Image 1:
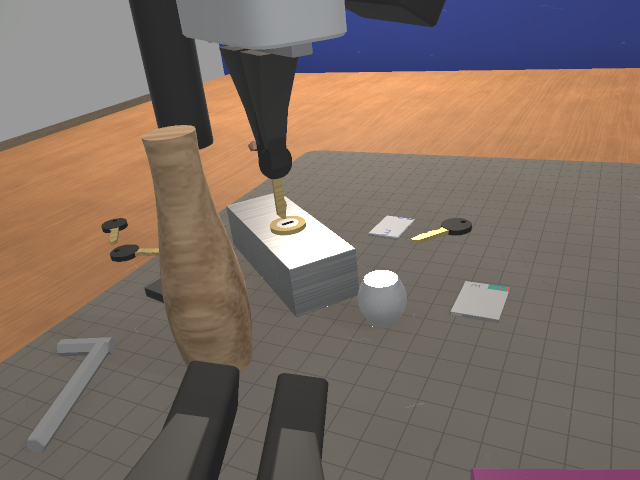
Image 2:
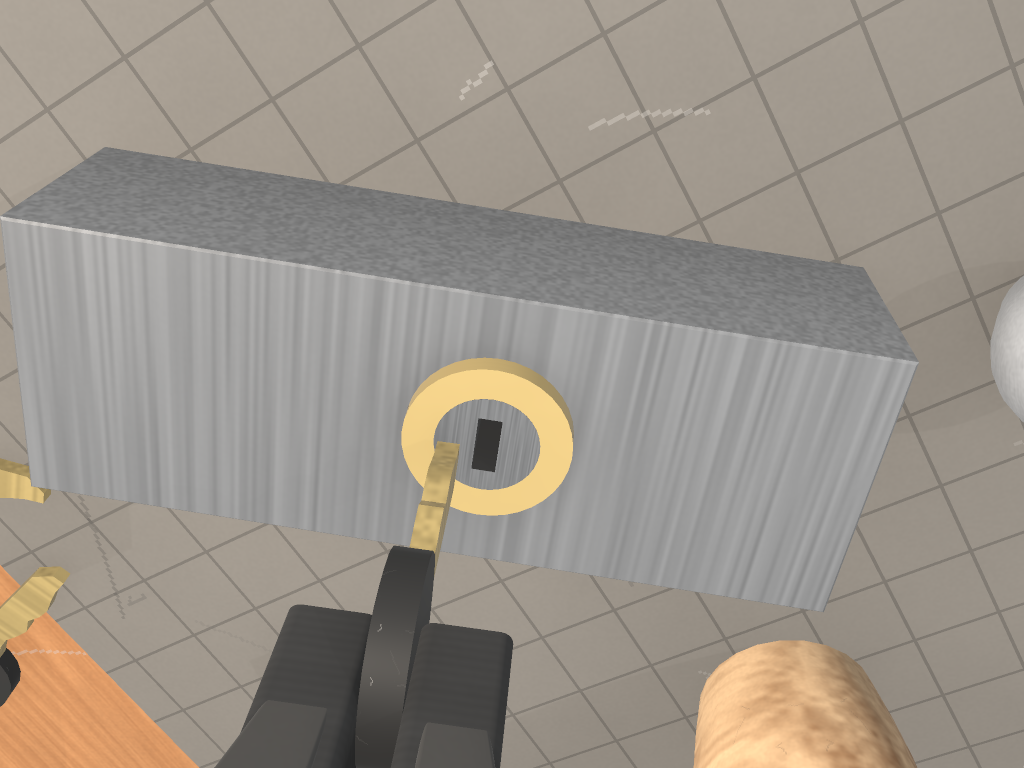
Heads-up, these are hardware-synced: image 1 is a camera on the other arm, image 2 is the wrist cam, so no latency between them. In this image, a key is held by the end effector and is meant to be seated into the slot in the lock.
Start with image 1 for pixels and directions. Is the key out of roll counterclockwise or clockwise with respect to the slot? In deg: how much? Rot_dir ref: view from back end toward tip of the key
1.5° counterclockwise
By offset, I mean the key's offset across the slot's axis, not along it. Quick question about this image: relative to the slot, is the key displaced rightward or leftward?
It's displaced leftward.
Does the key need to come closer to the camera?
Yes.
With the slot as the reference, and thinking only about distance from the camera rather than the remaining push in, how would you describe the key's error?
Further from the camera than the target
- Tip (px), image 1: (283, 218)
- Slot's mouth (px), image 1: (287, 223)
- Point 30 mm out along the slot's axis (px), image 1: (280, 175)
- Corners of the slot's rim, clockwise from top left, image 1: (280, 224), (292, 220), (294, 222), (282, 225)
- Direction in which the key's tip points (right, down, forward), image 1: [0.11, 0.89, 0.44]
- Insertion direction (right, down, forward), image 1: [0.11, 0.89, 0.44]
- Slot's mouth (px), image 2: (486, 445)
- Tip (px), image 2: (447, 450)
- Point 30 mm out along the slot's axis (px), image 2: (456, 609)
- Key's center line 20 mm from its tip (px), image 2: (422, 552)
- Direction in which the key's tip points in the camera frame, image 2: [0.08, -0.48, 0.87]
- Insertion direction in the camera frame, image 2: [0.08, -0.48, 0.87]
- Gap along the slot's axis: 2 mm
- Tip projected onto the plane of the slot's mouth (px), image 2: (449, 442)
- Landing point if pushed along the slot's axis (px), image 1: (284, 220)
